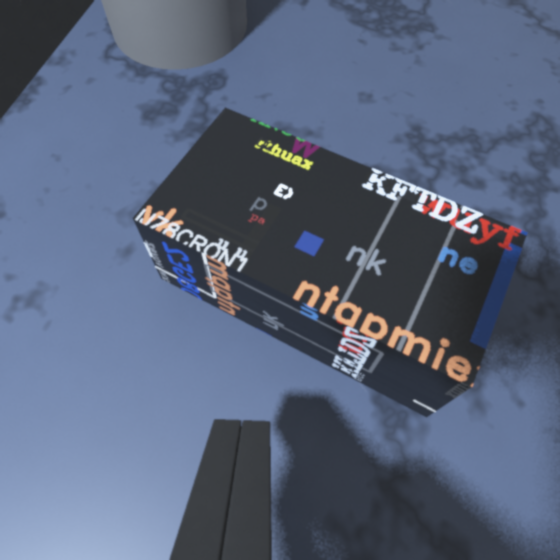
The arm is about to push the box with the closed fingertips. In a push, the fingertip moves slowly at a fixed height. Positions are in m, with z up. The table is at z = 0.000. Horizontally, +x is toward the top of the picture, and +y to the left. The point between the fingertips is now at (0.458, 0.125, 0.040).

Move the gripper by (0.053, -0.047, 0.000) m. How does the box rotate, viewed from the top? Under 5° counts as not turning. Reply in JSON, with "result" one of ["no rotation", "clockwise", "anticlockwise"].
{"result": "anticlockwise"}

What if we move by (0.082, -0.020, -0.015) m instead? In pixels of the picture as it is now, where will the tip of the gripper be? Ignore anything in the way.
(303, 226)

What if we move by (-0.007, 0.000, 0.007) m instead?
(239, 462)
